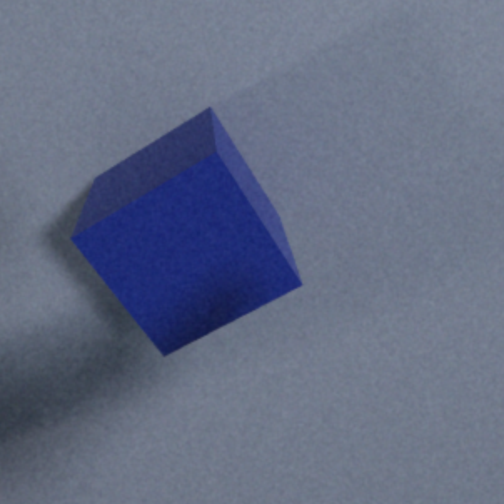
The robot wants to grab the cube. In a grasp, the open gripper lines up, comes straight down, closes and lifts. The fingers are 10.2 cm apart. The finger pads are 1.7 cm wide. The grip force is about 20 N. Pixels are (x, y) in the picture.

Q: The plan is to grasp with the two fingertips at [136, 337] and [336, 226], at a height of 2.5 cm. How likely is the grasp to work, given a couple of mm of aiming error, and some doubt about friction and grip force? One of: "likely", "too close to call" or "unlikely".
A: too close to call
